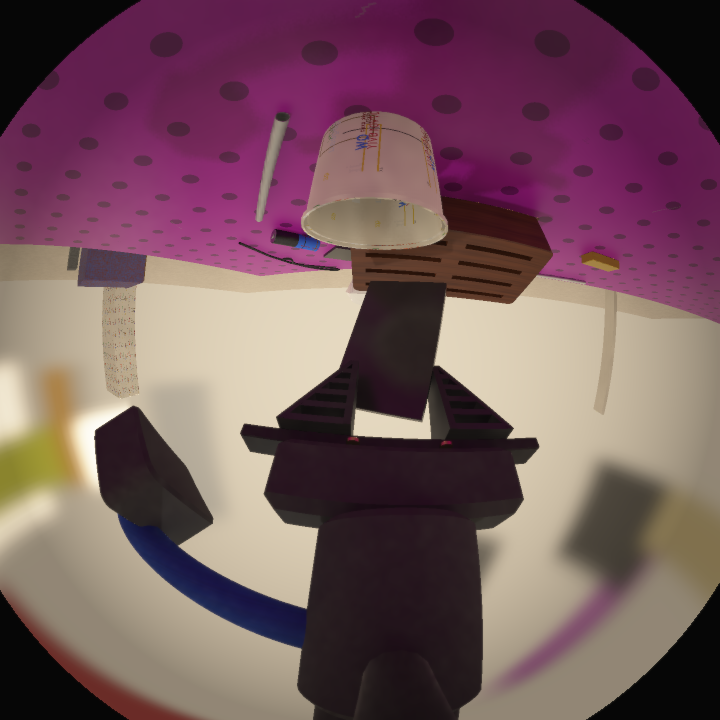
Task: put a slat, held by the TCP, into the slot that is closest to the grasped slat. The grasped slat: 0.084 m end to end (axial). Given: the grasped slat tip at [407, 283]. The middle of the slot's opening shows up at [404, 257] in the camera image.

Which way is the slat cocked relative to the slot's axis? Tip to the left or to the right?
right

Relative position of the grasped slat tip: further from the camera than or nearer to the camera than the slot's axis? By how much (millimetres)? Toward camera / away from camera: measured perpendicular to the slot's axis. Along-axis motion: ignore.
further, 5 mm

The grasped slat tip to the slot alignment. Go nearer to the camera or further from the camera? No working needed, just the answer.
nearer

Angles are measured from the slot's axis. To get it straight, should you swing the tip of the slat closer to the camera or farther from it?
closer

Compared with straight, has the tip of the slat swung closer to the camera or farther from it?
farther

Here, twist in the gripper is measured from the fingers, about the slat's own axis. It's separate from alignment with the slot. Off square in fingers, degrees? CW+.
-19°

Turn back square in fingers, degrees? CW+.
+19°

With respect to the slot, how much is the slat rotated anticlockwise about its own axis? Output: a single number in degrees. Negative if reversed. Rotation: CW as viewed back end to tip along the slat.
19

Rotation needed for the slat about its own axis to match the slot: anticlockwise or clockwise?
clockwise

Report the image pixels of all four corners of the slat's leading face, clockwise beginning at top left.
[370, 280], [446, 282], [447, 286], [372, 284]

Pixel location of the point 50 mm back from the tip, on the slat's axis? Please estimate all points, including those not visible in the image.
[389, 351]

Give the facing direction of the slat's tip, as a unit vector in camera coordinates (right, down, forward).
[0.29, -0.88, 0.37]

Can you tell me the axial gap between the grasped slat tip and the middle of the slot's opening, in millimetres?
18 mm

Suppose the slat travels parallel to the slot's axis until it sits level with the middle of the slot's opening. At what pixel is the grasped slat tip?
[406, 261]

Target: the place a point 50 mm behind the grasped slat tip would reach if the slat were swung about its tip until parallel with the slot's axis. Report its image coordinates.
[409, 357]
